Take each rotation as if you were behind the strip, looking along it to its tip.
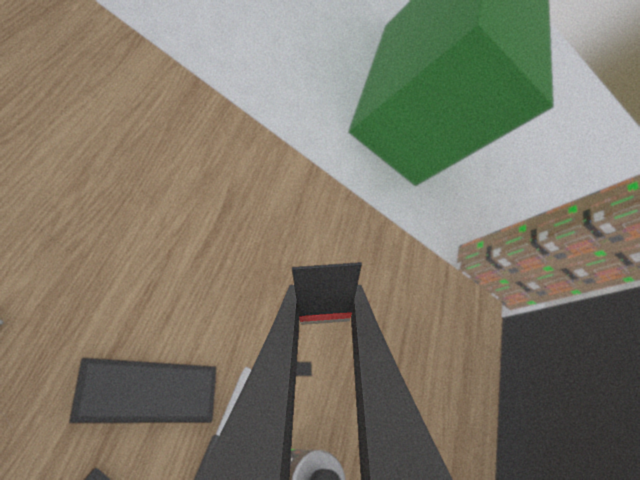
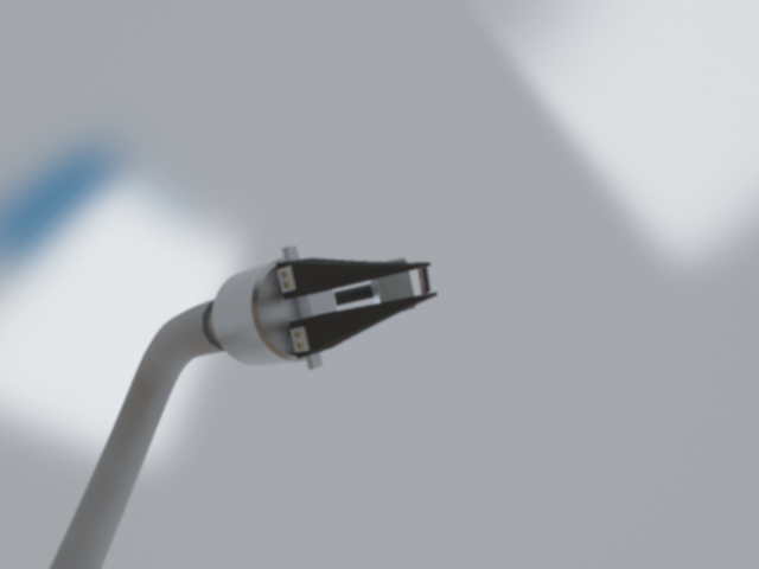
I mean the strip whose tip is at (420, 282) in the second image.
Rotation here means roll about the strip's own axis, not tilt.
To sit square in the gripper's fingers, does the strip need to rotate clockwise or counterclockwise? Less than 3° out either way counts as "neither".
clockwise
